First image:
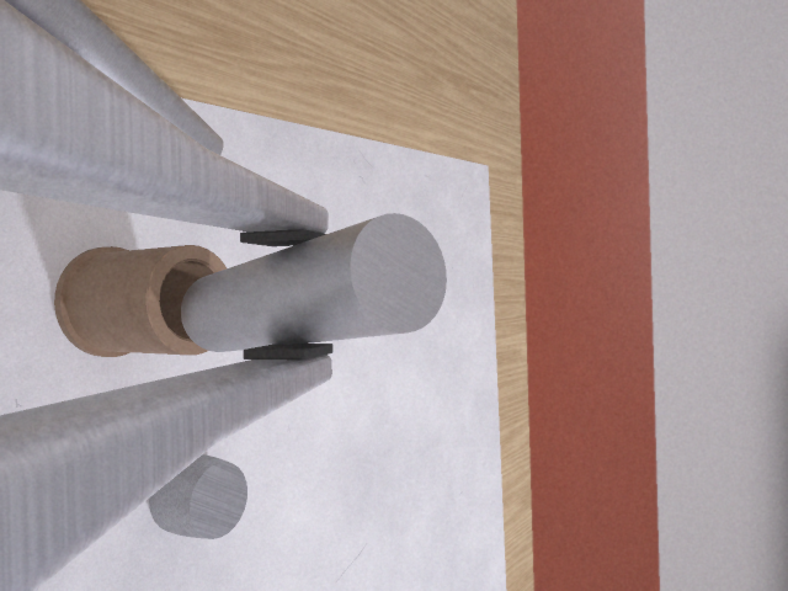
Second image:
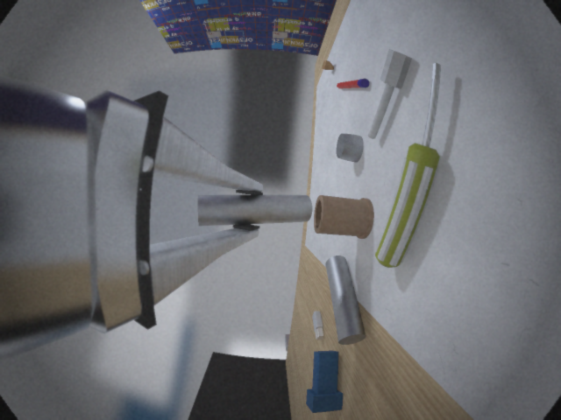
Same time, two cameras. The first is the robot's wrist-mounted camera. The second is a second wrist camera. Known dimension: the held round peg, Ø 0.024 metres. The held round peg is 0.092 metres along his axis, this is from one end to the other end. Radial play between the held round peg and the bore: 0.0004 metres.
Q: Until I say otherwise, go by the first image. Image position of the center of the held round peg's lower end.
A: (219, 312)
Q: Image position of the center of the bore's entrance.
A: (194, 300)
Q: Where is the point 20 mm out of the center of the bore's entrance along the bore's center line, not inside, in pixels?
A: (238, 299)
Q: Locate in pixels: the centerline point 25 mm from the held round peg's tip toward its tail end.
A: (254, 305)
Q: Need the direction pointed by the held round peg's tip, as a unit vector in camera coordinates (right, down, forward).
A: [-0.60, 0.11, 0.79]
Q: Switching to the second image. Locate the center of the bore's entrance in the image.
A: (317, 214)
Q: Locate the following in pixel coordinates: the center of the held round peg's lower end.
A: (305, 208)
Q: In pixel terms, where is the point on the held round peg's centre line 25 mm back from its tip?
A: (279, 208)
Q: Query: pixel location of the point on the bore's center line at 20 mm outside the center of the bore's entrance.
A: (295, 212)
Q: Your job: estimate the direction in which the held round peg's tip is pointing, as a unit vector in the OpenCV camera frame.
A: [0.94, -0.02, 0.35]
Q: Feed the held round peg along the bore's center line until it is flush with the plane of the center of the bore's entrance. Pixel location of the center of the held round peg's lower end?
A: (318, 209)
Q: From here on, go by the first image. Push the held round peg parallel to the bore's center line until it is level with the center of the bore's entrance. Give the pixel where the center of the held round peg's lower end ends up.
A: (194, 313)
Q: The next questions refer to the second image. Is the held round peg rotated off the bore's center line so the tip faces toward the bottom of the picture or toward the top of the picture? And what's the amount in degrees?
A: 6.1 degrees up
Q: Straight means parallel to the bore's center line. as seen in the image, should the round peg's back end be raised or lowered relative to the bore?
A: it should be raised.
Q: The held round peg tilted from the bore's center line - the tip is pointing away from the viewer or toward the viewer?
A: Away
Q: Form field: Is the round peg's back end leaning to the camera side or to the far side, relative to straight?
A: The back end leans 18.3° to the camera side.
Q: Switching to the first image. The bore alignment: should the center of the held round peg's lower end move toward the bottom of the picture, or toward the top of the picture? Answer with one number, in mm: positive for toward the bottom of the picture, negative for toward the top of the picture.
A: -4.1
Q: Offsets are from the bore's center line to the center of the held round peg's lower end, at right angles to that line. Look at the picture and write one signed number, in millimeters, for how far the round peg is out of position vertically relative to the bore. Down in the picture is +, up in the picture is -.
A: +4.1 mm
